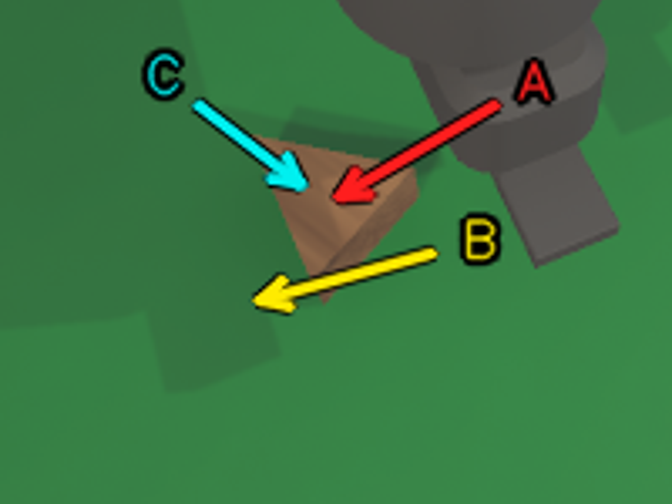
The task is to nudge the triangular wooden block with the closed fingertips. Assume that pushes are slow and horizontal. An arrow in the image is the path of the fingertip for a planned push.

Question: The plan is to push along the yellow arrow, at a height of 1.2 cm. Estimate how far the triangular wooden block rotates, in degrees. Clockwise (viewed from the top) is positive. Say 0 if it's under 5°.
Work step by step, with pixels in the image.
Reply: The push goes from [432, 253] to [260, 300].
In the image, it goes mostly left.
The center of mass is at [330, 206].
The push's line passes below the center of mass.
Pushing left, below the center of mass, turns it clockwise.
Answer: 24
